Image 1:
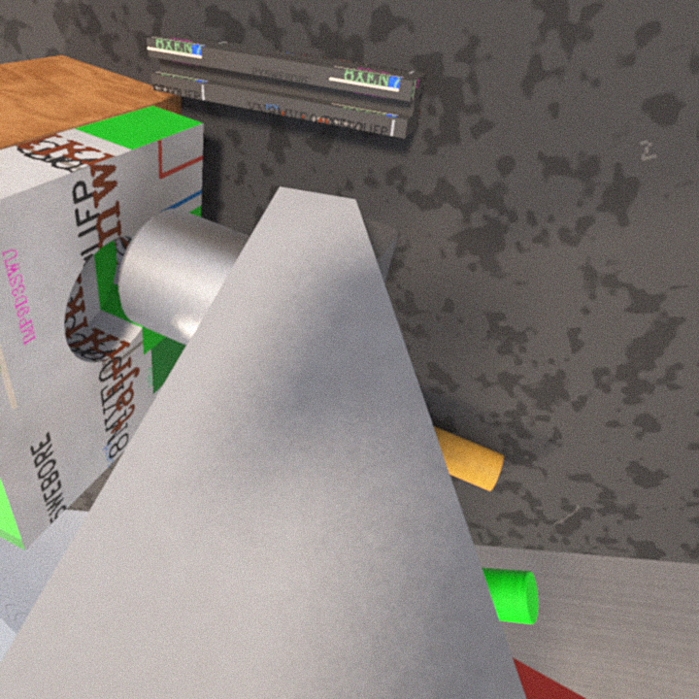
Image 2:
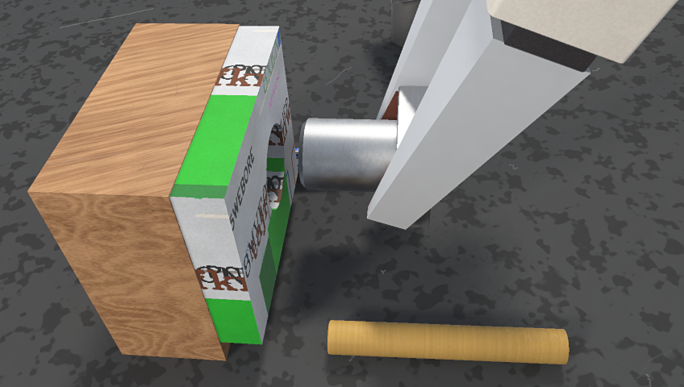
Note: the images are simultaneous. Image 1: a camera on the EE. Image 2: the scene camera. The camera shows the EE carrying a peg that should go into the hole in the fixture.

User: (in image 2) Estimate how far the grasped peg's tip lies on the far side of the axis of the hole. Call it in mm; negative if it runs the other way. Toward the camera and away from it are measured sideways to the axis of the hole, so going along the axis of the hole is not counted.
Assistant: 12.0
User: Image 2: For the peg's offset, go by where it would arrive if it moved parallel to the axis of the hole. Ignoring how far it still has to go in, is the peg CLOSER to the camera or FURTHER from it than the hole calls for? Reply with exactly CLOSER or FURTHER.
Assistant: FURTHER
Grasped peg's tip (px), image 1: [155, 265]
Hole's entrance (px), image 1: [116, 300]
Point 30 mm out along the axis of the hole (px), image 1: [215, 342]
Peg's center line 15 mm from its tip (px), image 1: [206, 286]
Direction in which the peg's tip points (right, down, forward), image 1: [-0.91, -0.37, 0.17]
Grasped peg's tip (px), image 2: [303, 153]
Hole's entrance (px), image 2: [276, 166]
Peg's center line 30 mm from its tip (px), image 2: [374, 155]
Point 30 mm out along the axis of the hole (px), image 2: [349, 168]
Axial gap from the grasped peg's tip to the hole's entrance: 9.3 mm
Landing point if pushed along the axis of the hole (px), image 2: [282, 153]
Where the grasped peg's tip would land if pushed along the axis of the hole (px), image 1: [123, 252]
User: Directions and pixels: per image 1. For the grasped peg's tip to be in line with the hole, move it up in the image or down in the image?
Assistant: Down
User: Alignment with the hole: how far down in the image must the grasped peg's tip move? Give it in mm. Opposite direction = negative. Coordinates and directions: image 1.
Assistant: 12.1
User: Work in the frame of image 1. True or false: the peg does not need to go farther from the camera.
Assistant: False
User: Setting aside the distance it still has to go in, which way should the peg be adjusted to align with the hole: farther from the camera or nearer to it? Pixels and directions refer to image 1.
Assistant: Farther
